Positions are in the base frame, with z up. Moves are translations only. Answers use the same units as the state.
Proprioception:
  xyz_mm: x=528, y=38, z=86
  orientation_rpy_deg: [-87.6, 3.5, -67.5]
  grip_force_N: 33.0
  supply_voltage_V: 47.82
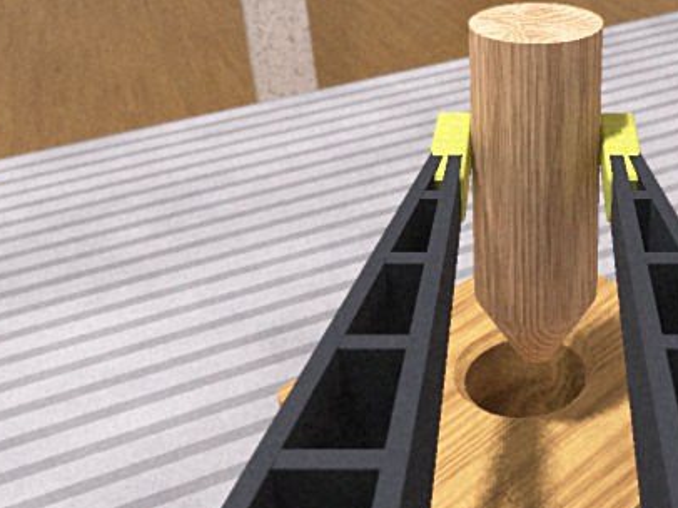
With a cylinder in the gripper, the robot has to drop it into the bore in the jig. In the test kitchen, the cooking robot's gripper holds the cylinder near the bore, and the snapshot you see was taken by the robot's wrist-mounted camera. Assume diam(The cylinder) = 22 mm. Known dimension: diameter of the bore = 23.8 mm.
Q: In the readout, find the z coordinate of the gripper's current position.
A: 86
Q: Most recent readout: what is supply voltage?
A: 47.82 V
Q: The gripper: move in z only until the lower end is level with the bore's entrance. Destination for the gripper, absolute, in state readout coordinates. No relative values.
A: x=528, y=38, z=76
